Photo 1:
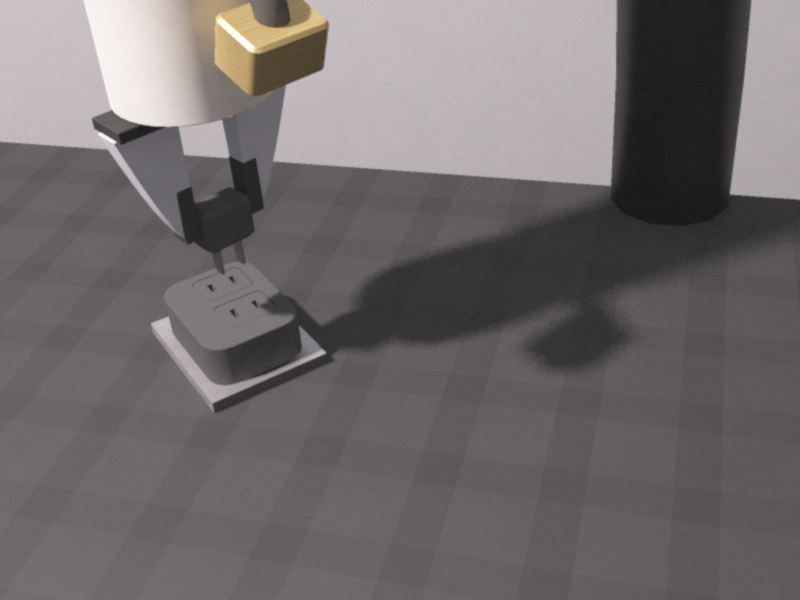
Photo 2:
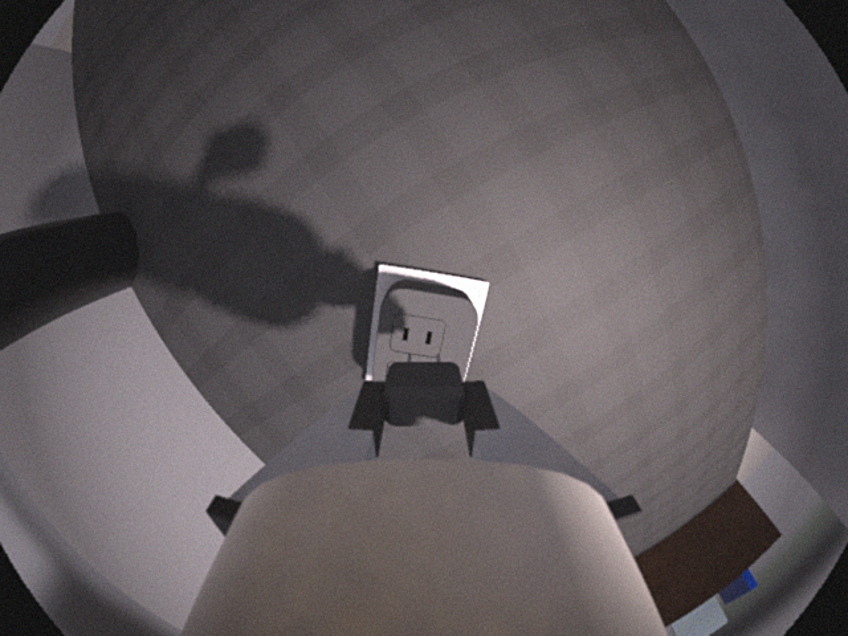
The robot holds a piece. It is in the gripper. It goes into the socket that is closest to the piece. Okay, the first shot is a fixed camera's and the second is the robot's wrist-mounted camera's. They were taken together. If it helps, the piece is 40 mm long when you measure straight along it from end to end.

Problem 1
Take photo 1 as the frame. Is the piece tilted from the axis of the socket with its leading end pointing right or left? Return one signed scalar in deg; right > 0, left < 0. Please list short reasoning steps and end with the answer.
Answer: Leading end at x=231, y=267
30 mm back along its center line: x=221, y=216
If it were straight, that would be at x=221, y=216
The difference has a component of 0.0 px right
At about 2.07 px/mm, that's 0.0 / 2.07 = 0.0 mm
Its tail end leans asin(0.0 / 30) = 0° that way
Final answer: 0

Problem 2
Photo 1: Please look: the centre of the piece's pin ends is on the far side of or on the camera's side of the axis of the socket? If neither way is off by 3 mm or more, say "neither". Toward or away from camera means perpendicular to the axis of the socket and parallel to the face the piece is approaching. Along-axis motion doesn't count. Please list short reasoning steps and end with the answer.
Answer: Photo 1: leading end at x=231, y=267, socket at x=245, y=308
Photo 2: leading end at x=424, y=359, socket at x=417, y=336
Let g be the gap along the axis, d the offset away from photo 1's camera, and s the offset to the right in photo 1
s ≈ -3.3 mm
In photo 1 it looks 21.8 mm out along the axis: 0.82 g + 0.57 d = 21.8
In photo 2 it looks 10.5 mm out along the axis: 0.38 g + 0.83 d - 0.4 s = 10.5
Solving: g = 27.7 mm, d = -1.6 mm
Final answer: neither

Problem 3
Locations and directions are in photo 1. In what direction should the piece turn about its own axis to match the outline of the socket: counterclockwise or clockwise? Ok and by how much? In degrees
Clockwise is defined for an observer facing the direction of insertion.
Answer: clockwise, 10 degrees
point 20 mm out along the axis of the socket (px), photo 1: x=239, y=277
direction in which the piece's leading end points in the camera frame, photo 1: [0.07, 0.81, 0.59]
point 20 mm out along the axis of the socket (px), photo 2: x=416, y=352
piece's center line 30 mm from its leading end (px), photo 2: x=424, y=396
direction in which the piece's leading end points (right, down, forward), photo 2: [0.00, -0.32, 0.95]
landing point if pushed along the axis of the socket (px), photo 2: x=424, y=336
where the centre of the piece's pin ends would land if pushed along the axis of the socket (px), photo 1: x=239, y=311
